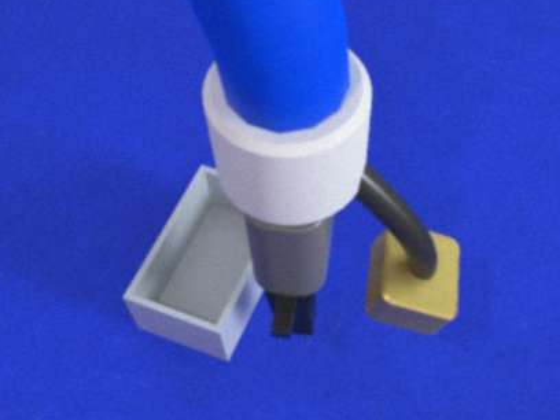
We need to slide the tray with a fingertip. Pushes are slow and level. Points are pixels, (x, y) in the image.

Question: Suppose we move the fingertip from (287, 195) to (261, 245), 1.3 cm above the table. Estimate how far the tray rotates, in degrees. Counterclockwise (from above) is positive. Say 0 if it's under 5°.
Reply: -12
